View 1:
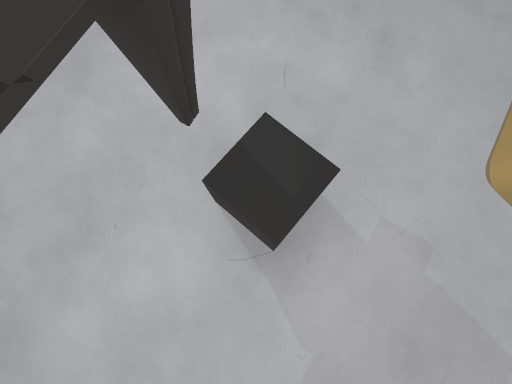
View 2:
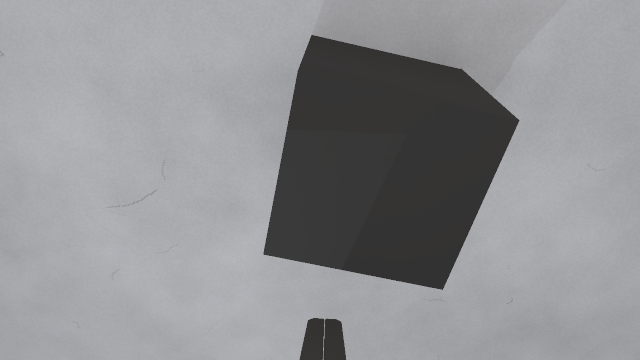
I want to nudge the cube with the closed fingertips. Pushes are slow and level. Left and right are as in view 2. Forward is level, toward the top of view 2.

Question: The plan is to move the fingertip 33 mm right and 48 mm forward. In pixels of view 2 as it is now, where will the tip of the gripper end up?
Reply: (437, 205)

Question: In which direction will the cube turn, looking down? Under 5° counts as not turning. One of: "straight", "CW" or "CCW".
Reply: CCW
